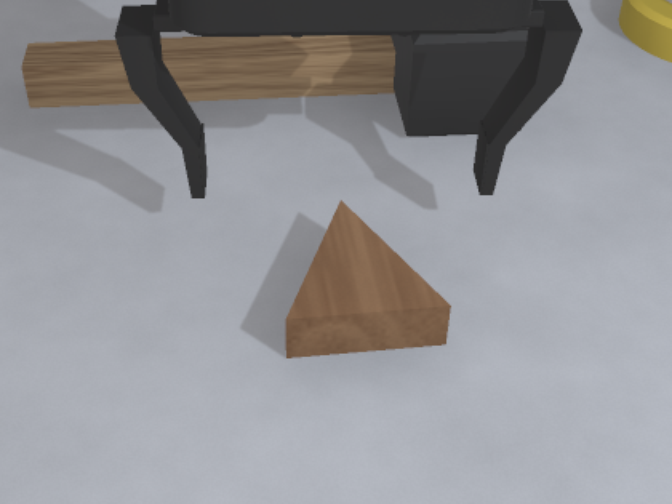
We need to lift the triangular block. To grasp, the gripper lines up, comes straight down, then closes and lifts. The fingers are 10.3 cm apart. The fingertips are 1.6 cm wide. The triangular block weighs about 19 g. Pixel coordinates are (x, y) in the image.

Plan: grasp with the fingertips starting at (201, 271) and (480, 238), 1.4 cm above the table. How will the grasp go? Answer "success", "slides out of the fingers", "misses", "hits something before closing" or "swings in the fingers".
success
